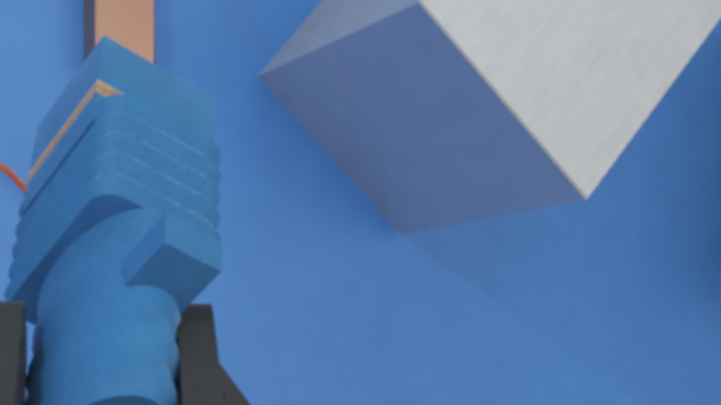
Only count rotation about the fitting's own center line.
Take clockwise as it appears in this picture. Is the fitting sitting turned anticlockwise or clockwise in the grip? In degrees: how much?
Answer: 31° clockwise

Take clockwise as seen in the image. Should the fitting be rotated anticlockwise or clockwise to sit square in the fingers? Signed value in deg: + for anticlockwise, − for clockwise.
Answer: 31
